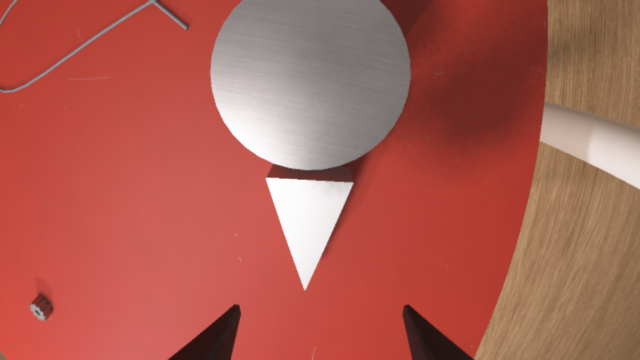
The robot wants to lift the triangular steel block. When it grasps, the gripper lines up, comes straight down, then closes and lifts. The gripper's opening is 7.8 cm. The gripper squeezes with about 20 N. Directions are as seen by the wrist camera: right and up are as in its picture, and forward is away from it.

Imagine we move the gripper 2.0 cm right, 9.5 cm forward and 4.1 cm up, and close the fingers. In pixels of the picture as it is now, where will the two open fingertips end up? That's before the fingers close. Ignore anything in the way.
[295, 208] and [399, 207]

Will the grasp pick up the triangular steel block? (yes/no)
no

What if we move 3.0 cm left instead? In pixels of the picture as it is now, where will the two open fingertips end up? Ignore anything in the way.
[183, 303] and [341, 312]
